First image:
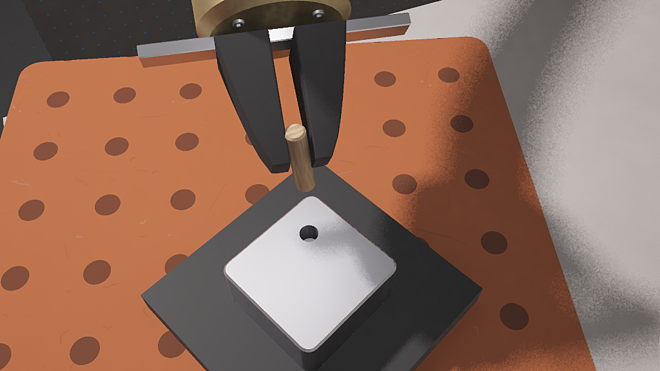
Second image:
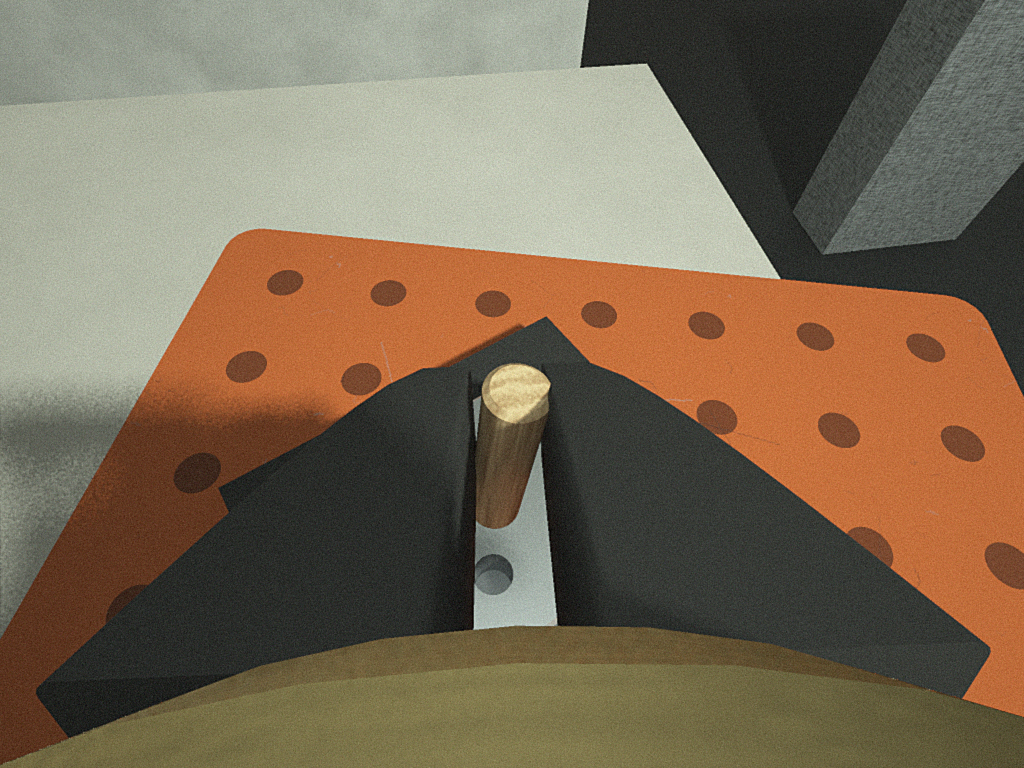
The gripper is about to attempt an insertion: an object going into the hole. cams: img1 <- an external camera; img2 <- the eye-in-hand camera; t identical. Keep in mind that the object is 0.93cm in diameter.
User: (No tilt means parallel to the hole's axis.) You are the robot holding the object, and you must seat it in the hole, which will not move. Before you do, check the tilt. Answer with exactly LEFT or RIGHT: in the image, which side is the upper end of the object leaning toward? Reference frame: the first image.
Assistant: LEFT
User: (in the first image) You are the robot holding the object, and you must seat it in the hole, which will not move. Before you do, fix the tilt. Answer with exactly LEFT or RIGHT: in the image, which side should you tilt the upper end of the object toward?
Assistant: RIGHT
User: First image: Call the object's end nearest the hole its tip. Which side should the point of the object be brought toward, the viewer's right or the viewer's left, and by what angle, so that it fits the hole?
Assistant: The viewer's left, 4°
